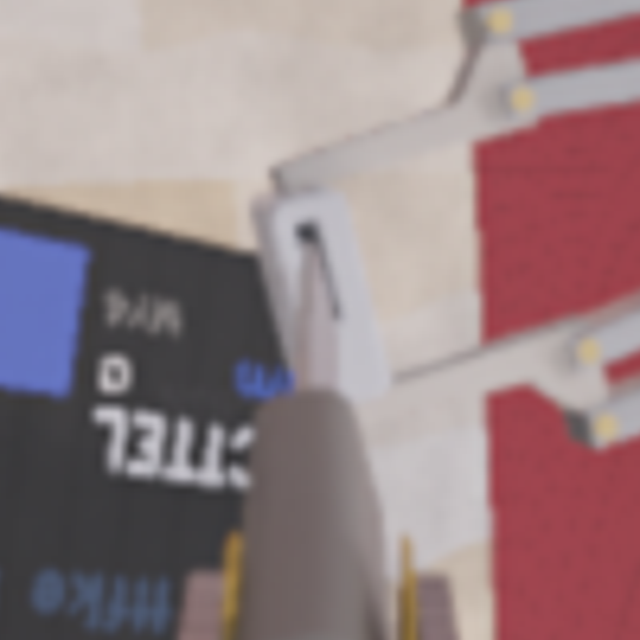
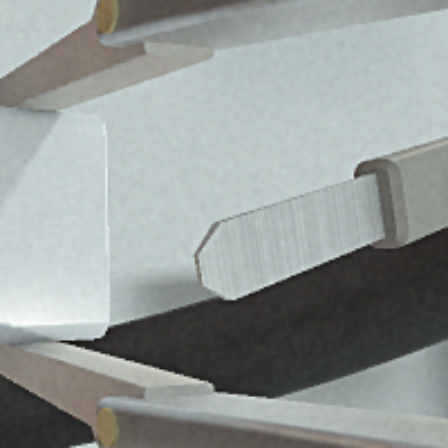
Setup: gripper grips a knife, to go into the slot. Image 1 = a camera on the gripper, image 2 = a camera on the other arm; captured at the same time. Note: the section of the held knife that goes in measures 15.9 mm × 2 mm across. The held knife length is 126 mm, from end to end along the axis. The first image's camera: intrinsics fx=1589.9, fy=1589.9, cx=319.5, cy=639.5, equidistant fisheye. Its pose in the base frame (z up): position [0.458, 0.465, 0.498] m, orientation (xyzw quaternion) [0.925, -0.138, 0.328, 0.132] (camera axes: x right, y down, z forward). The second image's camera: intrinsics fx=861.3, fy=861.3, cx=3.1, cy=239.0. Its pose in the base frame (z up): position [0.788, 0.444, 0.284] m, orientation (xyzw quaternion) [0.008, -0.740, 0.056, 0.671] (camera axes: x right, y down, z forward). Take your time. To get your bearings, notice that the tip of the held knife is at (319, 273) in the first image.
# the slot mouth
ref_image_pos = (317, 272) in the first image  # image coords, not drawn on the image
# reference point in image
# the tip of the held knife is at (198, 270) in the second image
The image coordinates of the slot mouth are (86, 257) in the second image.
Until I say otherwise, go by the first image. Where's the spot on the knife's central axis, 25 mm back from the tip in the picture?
(319, 330)

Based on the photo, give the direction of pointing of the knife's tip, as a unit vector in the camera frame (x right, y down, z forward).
[0.00, -0.54, 0.84]

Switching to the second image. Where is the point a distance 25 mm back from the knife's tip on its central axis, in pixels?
(272, 243)

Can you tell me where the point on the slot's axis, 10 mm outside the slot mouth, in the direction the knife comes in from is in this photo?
(131, 256)

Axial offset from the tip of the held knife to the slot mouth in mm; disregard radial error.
28 mm

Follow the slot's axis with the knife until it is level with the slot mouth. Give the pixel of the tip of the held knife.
(79, 272)

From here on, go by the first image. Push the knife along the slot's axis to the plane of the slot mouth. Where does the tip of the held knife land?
(301, 261)

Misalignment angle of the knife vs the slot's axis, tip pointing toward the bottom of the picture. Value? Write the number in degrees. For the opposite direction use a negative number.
-15

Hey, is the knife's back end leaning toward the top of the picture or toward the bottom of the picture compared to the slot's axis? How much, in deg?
down, 15 deg

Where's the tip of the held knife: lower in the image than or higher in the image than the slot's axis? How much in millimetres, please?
higher, 2 mm

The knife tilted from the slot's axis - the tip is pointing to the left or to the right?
right

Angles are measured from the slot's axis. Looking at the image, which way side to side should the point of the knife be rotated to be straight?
Left
